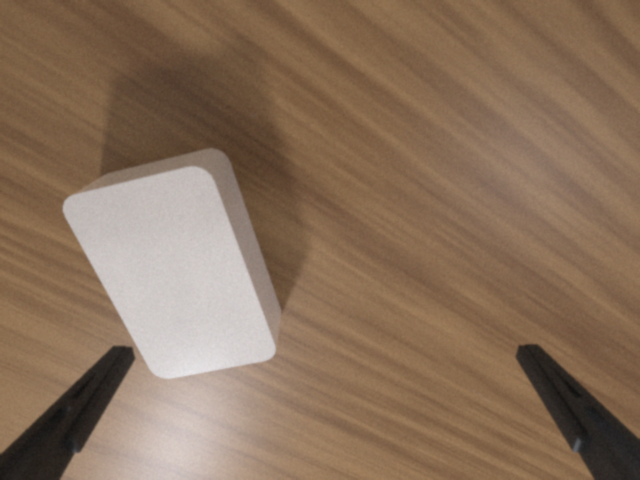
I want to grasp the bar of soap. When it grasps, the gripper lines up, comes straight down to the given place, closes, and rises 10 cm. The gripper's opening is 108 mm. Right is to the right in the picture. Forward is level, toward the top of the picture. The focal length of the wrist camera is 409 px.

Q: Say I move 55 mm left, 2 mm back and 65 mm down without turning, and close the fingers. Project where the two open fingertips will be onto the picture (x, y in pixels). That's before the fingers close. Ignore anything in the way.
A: [70, 252] and [321, 251]

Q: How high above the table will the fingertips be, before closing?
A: 9 mm

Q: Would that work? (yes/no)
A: yes

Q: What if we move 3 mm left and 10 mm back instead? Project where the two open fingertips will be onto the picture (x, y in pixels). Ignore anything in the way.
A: [132, 378] and [499, 377]

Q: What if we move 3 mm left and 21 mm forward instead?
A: [109, 290] and [522, 288]

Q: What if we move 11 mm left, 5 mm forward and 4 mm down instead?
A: [98, 330] and [473, 328]

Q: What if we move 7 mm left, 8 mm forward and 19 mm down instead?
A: [133, 291] and [474, 289]
